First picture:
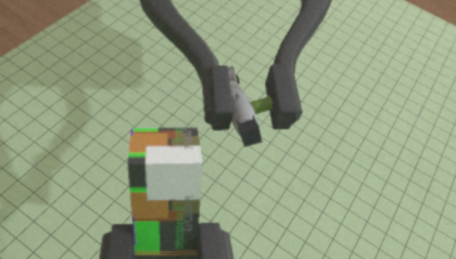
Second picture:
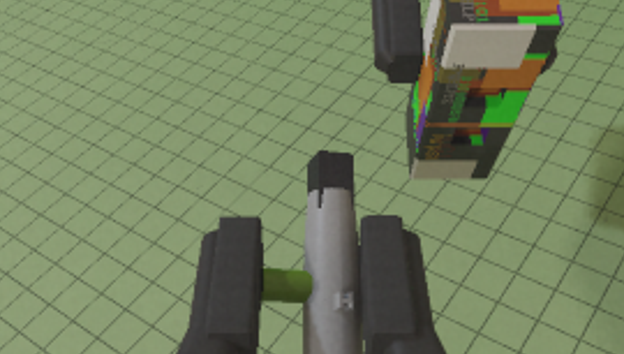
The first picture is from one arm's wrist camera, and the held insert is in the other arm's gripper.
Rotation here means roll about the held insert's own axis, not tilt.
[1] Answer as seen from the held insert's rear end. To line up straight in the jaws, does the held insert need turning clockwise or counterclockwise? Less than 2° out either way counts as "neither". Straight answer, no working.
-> counterclockwise
